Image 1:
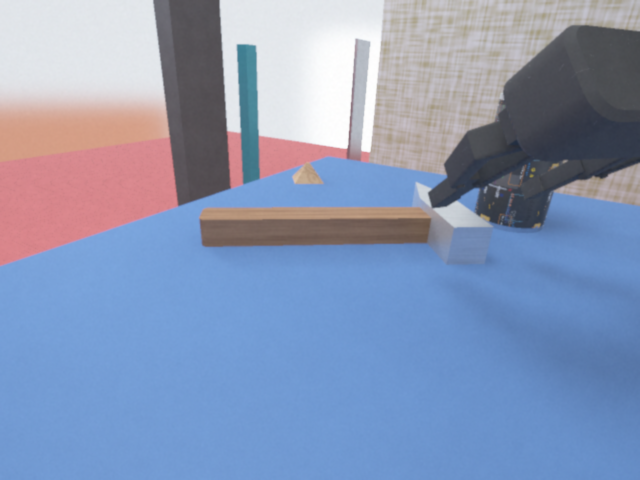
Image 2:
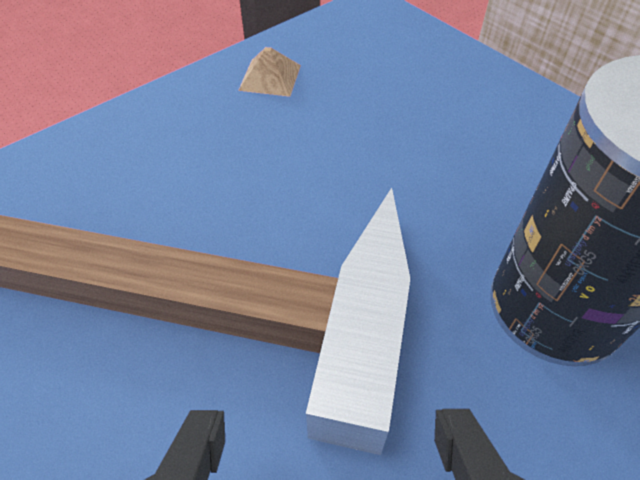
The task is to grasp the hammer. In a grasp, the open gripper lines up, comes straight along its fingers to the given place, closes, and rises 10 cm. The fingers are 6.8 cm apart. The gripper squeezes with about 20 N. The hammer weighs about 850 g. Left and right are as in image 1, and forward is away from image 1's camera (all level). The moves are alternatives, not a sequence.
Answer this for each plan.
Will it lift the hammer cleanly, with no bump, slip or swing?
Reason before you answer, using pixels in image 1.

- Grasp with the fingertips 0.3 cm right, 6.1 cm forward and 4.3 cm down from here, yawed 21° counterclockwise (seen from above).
Open fingertips: (427, 229) and (469, 213)
Their height above the table: 1.7 cm
Way in: a finger hits the hammer at (456, 224).
Answer: No

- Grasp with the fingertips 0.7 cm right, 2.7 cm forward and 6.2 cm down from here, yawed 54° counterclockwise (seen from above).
Open fingertips: (466, 277) and (460, 242)
Their height above the table: -0.2 cm
Way in: a finger hits the table at (473, 241).
Answer: No
